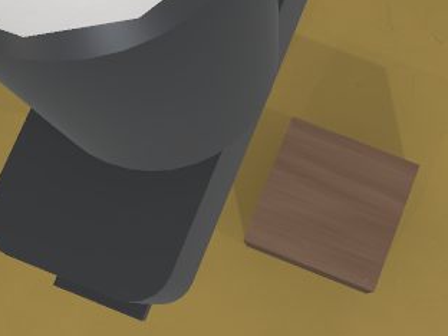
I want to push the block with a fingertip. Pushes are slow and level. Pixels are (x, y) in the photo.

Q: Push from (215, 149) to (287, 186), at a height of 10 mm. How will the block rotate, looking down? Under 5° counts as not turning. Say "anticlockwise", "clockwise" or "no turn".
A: no turn
